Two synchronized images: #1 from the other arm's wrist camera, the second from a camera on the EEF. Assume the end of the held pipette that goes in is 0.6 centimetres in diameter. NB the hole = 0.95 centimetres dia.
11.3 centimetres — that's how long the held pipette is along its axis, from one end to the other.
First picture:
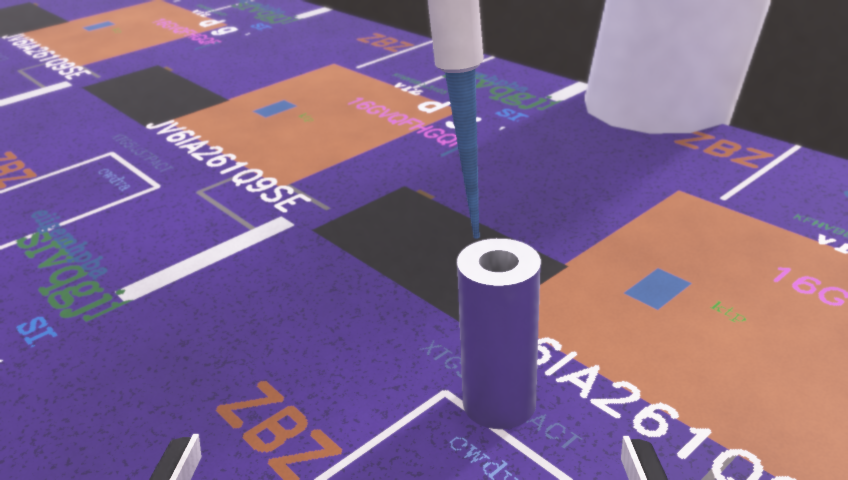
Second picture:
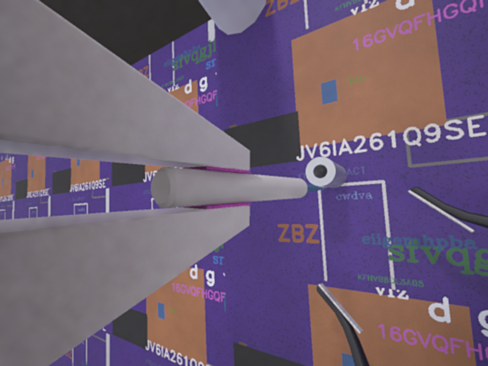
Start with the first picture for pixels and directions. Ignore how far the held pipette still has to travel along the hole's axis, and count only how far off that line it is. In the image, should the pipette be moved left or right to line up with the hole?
Right
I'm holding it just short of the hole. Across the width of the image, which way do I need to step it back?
To the right.
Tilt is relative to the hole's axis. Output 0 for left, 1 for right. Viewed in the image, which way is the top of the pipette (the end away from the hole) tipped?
0
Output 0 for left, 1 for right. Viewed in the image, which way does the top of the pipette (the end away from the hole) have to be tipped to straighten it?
1
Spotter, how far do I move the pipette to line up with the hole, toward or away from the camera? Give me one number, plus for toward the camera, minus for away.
-12.2 mm
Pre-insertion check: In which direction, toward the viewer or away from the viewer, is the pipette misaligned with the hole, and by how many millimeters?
Toward the viewer, 12.2 mm
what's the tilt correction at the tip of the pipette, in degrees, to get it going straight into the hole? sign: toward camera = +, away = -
-2°
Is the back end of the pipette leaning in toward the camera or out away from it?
away
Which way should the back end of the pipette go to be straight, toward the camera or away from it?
Toward the camera, by 2°.
